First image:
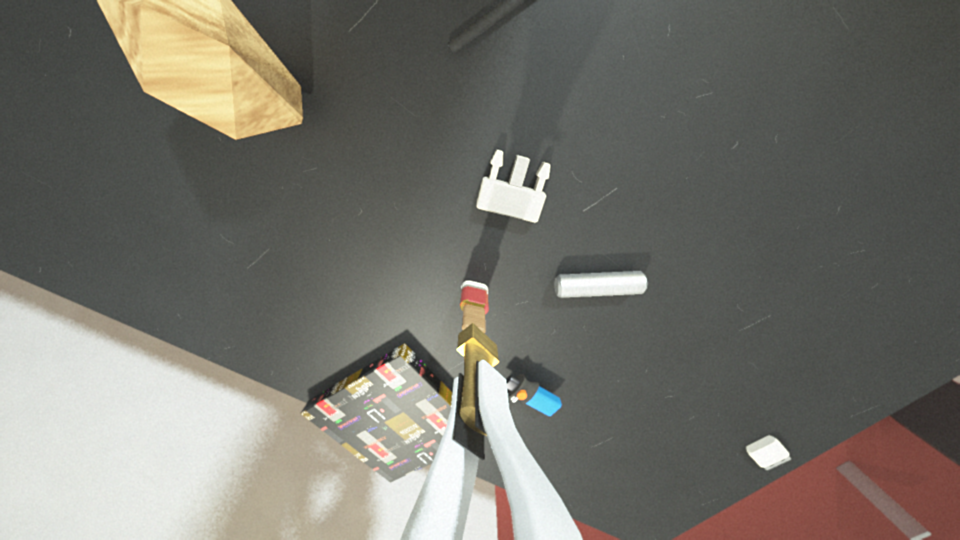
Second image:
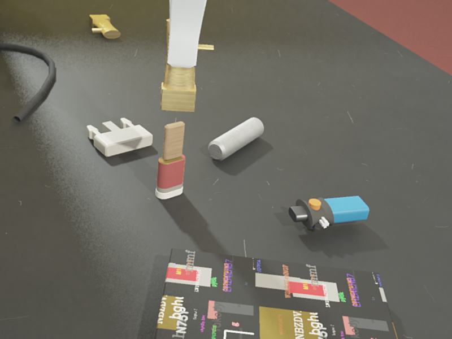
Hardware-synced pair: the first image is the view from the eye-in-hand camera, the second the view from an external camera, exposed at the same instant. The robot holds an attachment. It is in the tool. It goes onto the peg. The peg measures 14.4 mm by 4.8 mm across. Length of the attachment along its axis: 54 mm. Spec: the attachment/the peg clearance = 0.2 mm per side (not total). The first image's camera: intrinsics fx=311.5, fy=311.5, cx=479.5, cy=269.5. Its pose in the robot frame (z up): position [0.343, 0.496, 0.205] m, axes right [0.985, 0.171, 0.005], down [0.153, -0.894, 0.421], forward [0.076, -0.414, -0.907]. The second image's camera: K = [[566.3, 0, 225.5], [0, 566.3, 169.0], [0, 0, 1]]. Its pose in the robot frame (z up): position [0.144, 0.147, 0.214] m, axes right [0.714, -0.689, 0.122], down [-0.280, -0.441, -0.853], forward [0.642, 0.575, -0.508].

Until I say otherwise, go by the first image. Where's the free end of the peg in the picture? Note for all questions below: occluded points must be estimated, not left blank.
[473, 330]

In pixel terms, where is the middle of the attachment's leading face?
[477, 339]

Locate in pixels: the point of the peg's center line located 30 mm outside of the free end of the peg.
[472, 366]

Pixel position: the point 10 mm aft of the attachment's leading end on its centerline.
[478, 351]

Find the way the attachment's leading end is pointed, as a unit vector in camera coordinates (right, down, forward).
[-0.02, -0.39, 0.92]

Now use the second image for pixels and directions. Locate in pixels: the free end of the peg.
[174, 123]

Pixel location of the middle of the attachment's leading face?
[177, 107]

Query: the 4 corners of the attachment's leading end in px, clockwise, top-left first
[160, 103], [193, 105], [194, 112], [160, 110]

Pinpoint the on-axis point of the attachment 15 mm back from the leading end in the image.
[178, 85]

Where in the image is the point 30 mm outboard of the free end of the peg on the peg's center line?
[178, 79]

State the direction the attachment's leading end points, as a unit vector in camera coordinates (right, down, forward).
[-0.11, 0.87, 0.49]

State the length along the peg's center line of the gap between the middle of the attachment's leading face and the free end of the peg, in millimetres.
10

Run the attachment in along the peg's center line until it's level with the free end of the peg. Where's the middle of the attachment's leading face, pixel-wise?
[176, 122]

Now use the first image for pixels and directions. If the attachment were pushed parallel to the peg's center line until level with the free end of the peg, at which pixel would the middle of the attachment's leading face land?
[477, 329]

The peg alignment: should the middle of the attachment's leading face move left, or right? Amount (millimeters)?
2 mm left

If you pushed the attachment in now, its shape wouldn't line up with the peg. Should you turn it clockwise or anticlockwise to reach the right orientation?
Turn it anticlockwise.

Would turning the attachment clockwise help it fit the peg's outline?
No.

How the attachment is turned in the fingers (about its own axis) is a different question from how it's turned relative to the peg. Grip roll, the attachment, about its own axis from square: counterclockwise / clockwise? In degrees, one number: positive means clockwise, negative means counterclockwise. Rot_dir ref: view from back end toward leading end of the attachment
0

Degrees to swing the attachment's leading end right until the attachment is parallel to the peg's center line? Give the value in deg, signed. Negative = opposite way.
1

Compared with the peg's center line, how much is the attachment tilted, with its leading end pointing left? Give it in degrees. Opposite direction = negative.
1
